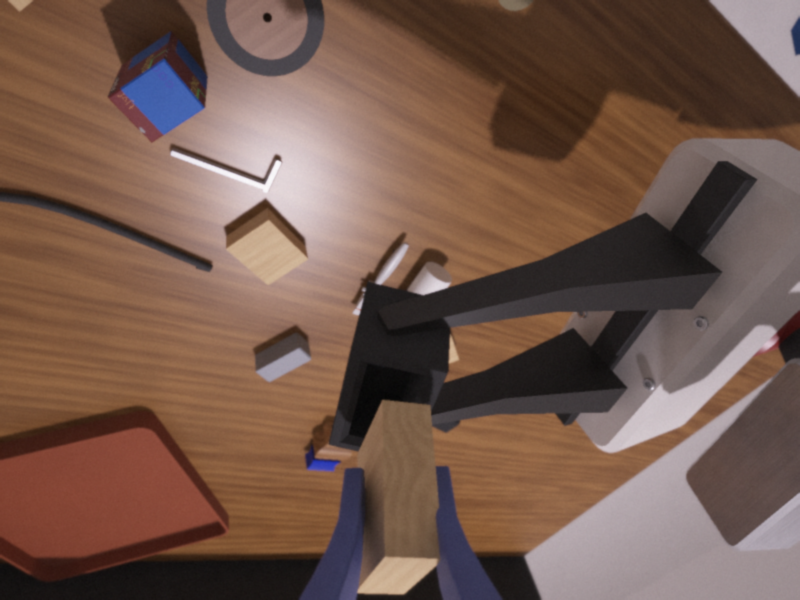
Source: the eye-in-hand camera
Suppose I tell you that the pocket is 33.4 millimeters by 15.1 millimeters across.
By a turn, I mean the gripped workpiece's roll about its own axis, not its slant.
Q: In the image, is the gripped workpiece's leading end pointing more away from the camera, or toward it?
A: Away

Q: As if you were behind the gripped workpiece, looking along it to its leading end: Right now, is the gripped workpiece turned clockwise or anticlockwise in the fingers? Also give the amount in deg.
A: Clockwise, 15.3°

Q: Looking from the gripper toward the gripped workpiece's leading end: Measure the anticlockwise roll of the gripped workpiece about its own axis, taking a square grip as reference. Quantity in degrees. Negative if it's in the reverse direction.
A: -15.3
